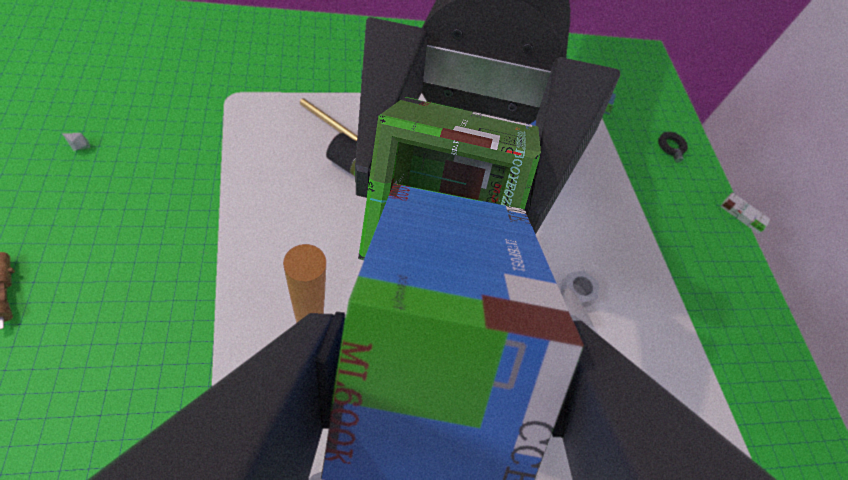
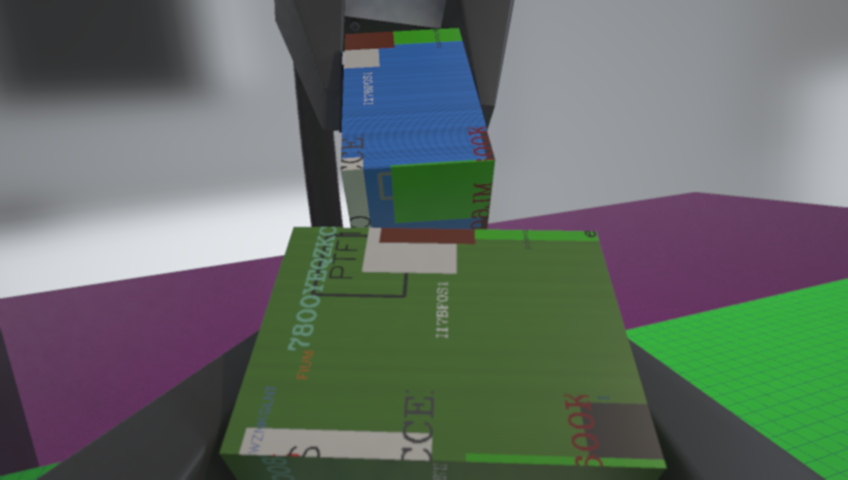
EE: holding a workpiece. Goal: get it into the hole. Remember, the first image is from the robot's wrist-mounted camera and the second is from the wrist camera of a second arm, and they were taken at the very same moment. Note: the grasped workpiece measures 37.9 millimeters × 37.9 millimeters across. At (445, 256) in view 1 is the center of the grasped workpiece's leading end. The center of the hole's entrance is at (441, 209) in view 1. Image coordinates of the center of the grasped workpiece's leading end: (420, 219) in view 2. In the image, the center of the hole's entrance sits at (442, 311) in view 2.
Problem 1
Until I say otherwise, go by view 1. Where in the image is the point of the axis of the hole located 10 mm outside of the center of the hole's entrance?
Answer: (437, 219)

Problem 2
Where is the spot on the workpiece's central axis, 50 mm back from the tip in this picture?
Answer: (443, 352)

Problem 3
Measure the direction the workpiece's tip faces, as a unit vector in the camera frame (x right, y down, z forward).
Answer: [0.05, -0.37, 0.93]

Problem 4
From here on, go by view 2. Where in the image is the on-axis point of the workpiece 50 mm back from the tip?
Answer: (408, 113)

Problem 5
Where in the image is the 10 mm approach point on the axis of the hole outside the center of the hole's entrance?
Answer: (442, 277)

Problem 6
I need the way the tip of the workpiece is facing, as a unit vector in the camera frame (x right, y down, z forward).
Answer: [0.08, 0.74, -0.67]

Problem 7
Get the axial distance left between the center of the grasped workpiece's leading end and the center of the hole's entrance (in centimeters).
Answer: 3.21 cm

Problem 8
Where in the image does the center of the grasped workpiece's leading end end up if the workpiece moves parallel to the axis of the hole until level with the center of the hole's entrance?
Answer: (413, 314)

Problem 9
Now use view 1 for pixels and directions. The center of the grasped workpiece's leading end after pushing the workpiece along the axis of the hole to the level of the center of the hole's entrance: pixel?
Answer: (458, 217)

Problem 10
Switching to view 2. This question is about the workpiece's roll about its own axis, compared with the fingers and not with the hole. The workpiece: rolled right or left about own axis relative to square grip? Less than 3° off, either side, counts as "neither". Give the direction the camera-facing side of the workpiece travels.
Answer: Left

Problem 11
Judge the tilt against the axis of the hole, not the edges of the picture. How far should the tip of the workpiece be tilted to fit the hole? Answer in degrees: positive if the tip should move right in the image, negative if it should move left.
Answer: -7°

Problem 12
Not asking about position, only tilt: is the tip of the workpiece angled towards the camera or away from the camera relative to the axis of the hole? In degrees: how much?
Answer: Away, 4°

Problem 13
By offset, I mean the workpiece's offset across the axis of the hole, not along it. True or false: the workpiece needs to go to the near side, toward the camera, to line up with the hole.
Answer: True

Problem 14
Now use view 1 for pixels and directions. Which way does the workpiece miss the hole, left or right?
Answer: right

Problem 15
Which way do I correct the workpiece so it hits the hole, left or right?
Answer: left
